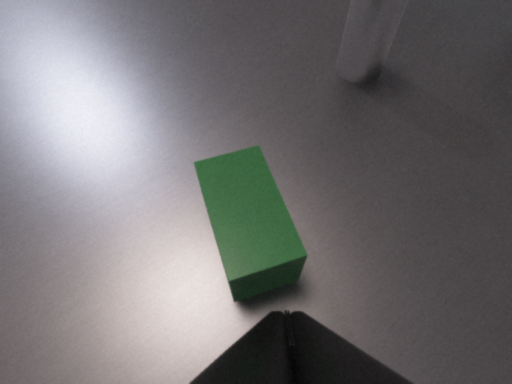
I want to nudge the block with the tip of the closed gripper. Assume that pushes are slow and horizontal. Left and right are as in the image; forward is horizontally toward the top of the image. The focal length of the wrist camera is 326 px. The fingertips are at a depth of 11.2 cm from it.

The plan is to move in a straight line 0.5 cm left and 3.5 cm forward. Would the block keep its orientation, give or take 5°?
No.
